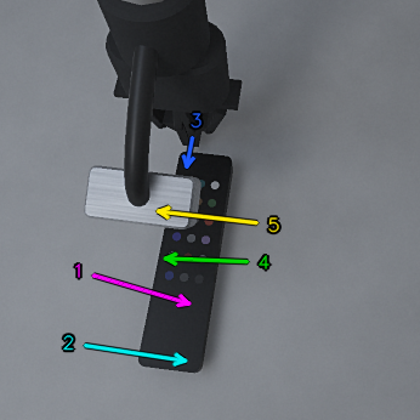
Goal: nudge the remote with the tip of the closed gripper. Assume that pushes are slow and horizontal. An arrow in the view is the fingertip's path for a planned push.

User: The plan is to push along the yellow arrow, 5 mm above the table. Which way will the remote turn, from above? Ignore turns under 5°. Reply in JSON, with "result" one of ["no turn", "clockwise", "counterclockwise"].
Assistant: {"result": "counterclockwise"}
